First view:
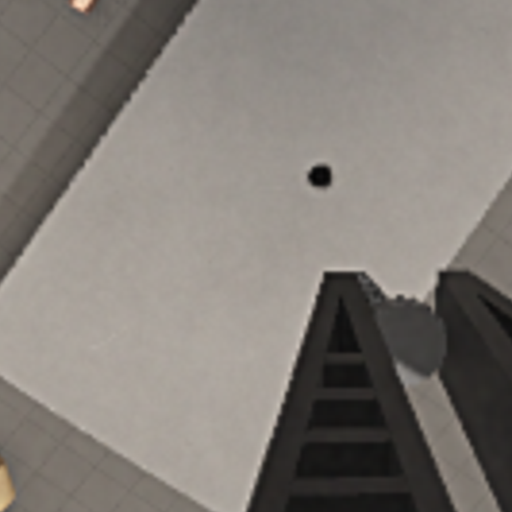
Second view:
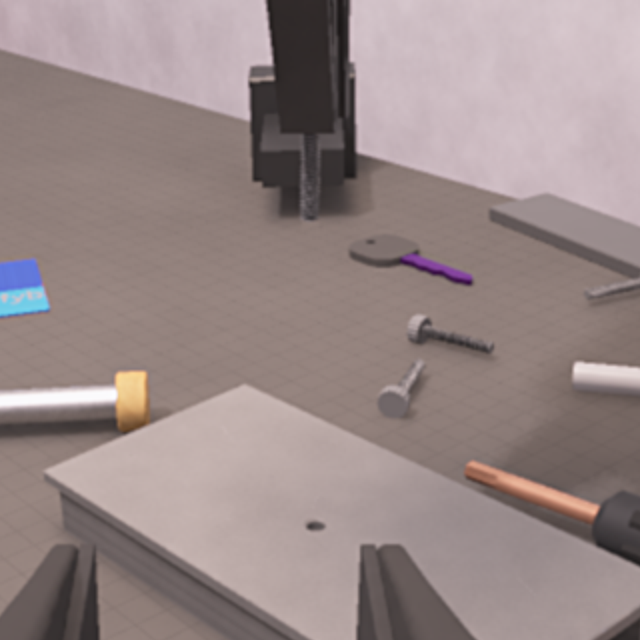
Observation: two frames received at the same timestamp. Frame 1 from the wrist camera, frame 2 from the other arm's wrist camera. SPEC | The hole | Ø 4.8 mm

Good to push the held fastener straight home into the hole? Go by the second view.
No. Tilt the held fastener's tail end 2.5 degrees away from the camera, pivoting on its tip. Move the held fastener 3.5 mm towards the camera. Then slide it straight in.
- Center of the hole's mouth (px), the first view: [321, 177]
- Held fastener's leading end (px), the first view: [357, 284]
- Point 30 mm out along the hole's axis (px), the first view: [340, 209]
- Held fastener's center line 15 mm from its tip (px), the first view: [379, 313]
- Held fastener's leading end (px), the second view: [309, 218]
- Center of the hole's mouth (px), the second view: [315, 524]
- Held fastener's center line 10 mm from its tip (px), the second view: [310, 174]
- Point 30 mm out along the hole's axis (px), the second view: [313, 413]
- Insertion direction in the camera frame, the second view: [0.05, 0.89, 0.45]
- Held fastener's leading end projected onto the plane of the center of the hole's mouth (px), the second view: [316, 516]
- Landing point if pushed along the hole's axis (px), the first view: [302, 179]
